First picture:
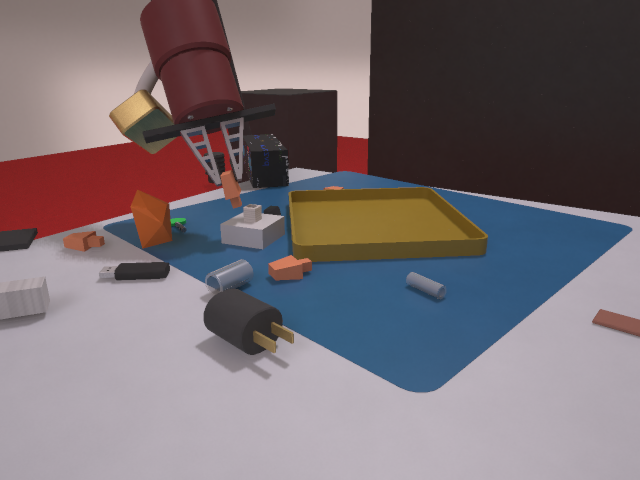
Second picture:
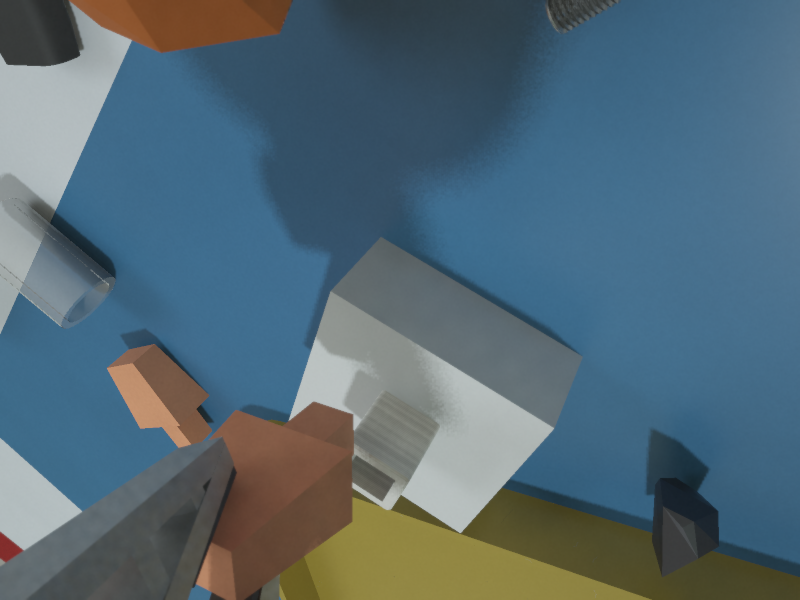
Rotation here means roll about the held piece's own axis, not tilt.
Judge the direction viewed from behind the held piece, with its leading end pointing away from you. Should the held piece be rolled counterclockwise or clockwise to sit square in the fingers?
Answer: Counterclockwise

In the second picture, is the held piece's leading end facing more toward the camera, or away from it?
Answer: Away

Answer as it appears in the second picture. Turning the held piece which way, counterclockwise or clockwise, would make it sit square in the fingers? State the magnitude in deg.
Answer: Counterclockwise, 16°
